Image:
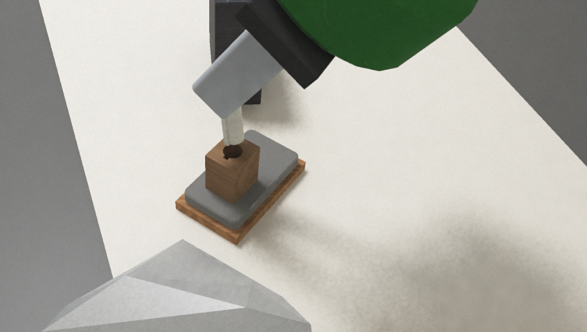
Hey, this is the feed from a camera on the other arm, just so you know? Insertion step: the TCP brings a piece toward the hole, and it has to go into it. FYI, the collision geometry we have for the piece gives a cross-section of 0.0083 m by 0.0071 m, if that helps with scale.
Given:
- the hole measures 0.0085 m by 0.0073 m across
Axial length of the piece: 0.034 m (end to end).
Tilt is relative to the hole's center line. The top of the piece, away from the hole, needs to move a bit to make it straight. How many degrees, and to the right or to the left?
6° to the right
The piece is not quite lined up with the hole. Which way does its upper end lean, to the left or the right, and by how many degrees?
To the left, 6°
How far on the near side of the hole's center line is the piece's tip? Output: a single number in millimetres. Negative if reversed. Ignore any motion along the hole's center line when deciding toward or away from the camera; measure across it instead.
-2.4
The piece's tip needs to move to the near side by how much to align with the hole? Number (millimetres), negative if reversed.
2.4
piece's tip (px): (234, 139)
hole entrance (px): (232, 151)
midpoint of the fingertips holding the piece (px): (221, 88)
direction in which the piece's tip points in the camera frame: [0.02, 0.75, 0.66]
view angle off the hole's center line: 43 degrees
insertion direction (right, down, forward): [-0.09, 0.67, 0.74]
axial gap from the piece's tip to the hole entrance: 3.8 mm
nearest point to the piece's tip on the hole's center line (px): (233, 143)
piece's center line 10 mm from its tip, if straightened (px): (235, 119)
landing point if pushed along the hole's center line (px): (234, 146)
